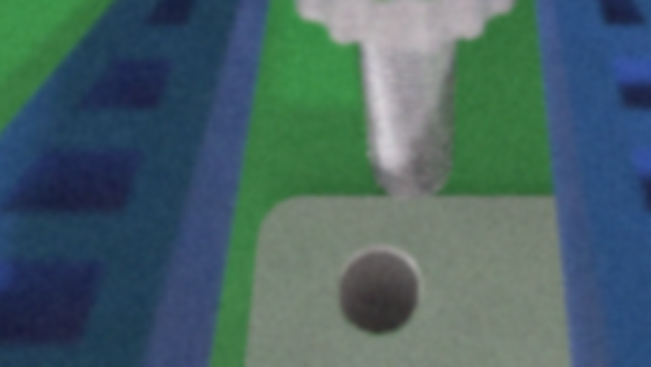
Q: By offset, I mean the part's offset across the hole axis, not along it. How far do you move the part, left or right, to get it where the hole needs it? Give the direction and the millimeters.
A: 5.3 mm left
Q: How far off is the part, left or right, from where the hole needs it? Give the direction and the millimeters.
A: 5.3 mm right
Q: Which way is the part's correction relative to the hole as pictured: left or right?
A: Left
